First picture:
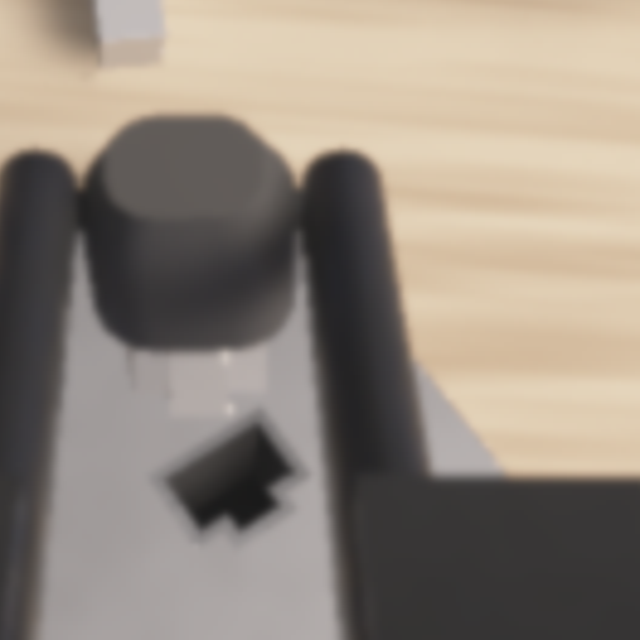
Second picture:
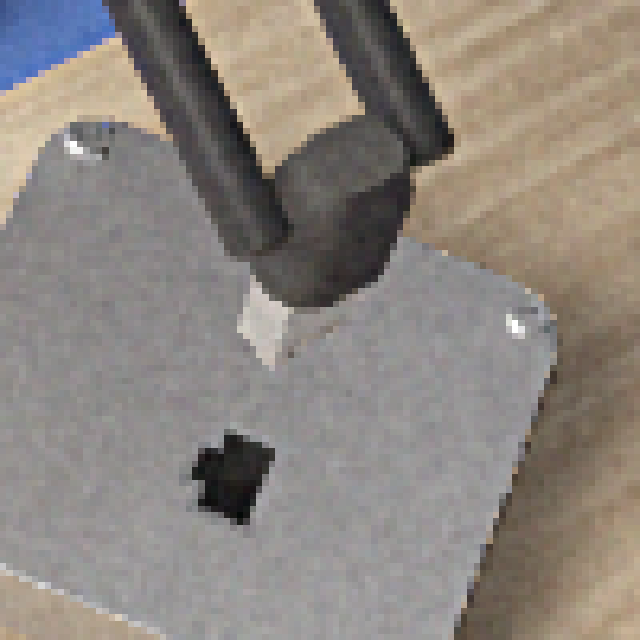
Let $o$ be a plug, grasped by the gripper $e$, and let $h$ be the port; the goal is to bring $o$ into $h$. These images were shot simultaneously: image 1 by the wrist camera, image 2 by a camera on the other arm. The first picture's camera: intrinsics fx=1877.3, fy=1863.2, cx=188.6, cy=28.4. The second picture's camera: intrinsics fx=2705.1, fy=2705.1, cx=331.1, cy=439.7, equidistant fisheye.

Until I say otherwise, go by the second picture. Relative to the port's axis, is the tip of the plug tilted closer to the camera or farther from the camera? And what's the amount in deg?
Closer, 3°
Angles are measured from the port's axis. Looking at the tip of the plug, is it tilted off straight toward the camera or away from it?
Toward
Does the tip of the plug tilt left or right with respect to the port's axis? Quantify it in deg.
0°
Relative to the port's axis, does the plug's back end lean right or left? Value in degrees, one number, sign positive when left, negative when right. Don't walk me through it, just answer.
0
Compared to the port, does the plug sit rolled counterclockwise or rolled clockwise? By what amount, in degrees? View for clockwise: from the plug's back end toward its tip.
Clockwise, 33°
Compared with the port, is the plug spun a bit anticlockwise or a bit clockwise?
clockwise
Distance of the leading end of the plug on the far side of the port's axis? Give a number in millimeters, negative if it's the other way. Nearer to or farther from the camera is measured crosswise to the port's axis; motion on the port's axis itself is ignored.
+4
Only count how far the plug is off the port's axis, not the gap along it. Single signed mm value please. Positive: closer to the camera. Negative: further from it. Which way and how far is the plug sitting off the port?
-4
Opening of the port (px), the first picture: [229, 476]
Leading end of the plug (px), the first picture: [199, 358]
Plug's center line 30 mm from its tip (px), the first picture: [187, 197]
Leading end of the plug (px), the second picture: [292, 329]
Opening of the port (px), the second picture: [236, 477]
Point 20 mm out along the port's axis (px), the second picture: [261, 405]
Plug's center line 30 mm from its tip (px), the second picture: [344, 181]
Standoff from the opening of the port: 32 mm
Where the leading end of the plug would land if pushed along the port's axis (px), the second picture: [250, 451]
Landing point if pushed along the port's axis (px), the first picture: [193, 495]
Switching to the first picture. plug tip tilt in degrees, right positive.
3
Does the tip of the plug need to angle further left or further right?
Further left
